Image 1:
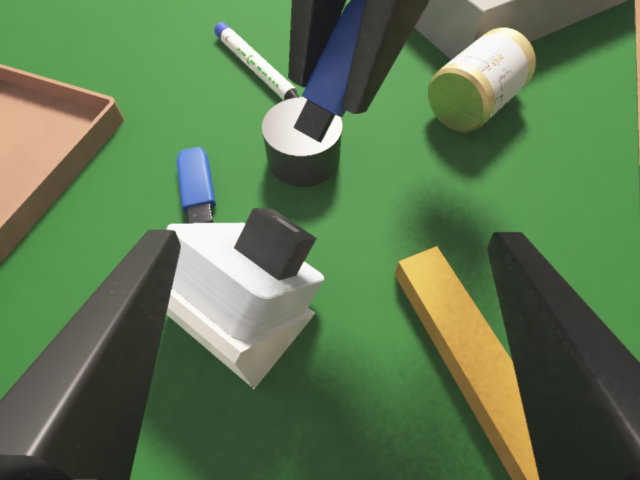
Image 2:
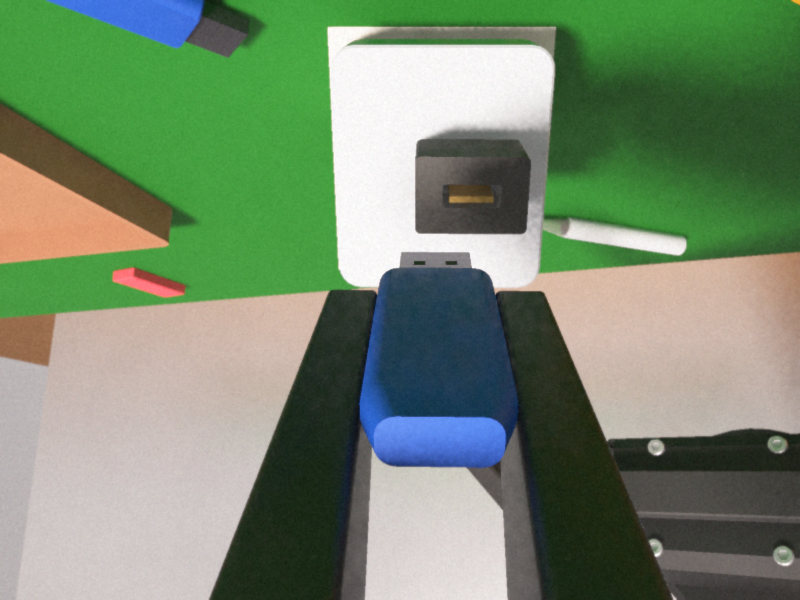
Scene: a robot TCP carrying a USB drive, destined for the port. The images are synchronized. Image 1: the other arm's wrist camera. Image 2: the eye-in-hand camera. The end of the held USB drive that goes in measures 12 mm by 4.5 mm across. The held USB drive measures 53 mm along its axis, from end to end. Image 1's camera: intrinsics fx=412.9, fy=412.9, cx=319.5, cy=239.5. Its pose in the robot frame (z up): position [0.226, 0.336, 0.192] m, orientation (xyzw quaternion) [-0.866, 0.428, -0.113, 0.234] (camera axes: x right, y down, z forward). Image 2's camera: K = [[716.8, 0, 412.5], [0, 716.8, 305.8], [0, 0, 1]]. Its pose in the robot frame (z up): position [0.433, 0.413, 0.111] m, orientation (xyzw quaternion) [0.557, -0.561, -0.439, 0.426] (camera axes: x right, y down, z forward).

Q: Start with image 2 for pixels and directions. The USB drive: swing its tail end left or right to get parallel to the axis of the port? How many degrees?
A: 0°
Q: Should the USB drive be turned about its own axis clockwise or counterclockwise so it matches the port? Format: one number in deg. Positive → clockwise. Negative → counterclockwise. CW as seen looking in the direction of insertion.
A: 0
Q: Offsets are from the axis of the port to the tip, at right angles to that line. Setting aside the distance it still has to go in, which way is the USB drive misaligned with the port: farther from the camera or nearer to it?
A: Farther
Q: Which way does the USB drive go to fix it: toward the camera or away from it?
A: Toward the camera, 1.1 mm.
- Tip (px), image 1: (307, 135)
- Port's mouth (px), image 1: (285, 223)
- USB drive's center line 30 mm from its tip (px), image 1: (344, 62)
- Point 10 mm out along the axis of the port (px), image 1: (296, 202)
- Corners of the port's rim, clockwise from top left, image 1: (270, 215), (276, 215), (300, 231), (294, 231)
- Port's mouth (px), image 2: (471, 196)
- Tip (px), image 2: (435, 263)
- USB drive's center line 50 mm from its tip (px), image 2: (439, 425)
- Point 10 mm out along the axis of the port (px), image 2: (474, 209)
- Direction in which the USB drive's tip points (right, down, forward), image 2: [0.02, -0.41, 0.91]
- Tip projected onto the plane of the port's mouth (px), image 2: (433, 205)
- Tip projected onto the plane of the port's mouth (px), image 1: (267, 213)
